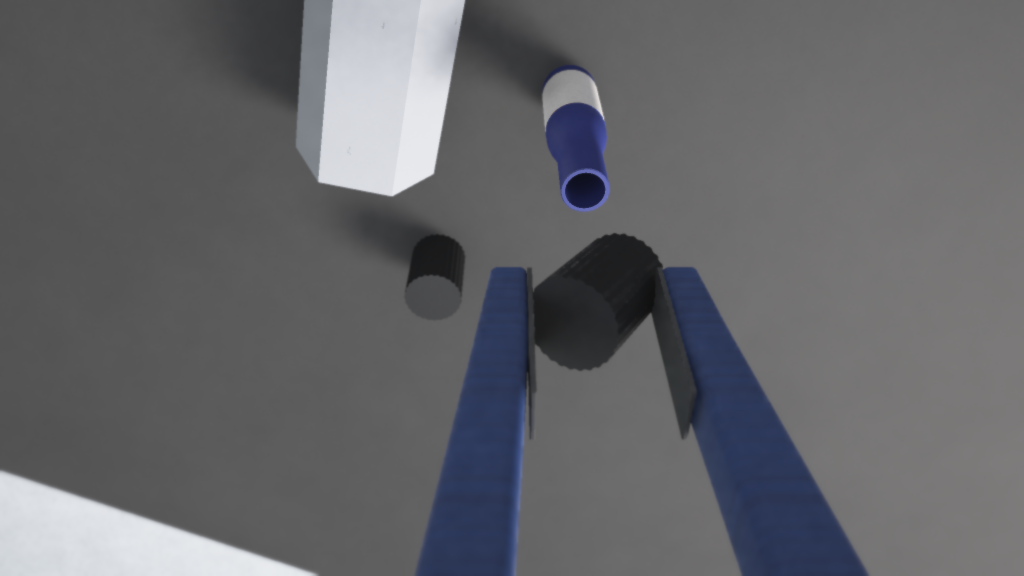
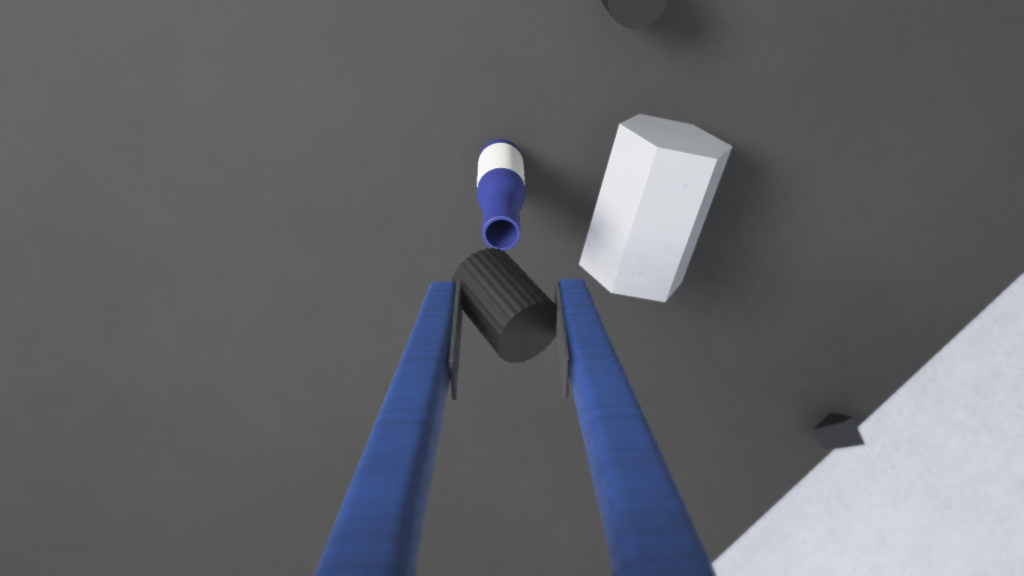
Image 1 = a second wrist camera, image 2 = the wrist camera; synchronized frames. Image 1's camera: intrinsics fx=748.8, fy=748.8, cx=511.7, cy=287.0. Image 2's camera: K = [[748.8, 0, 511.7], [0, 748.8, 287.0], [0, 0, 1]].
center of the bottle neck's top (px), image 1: (585, 190)
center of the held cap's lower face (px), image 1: (622, 275)
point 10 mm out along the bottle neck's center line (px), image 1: (589, 215)
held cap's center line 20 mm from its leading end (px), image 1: (574, 320)
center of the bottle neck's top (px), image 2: (501, 233)
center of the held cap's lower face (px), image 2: (481, 277)
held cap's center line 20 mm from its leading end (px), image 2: (526, 328)
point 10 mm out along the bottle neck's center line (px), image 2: (501, 251)
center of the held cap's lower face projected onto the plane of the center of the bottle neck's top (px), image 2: (483, 226)
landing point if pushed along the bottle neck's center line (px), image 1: (606, 200)

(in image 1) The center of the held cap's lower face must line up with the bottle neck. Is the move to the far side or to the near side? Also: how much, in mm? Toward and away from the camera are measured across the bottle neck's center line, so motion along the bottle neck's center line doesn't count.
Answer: near side, 3.3 mm

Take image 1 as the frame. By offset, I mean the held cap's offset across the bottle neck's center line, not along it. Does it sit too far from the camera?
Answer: Yes.

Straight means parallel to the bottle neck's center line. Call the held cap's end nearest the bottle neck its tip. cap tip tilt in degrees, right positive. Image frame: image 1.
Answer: 26

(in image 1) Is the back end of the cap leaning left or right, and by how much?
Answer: Left, 26°

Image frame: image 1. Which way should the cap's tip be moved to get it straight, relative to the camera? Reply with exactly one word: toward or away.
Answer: toward

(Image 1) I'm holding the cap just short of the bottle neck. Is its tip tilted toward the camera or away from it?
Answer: Away from the camera.

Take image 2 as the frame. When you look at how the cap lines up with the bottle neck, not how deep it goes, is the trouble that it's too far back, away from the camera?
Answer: No

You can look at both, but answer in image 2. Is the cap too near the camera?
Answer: Yes

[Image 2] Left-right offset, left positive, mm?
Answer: 4.8 mm

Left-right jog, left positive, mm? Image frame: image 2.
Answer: -4.8 mm

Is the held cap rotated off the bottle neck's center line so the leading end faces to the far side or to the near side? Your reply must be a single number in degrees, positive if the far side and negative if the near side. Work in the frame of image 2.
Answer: -10

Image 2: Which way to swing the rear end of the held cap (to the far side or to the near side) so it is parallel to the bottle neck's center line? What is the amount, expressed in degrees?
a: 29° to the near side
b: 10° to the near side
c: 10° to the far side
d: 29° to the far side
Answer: b
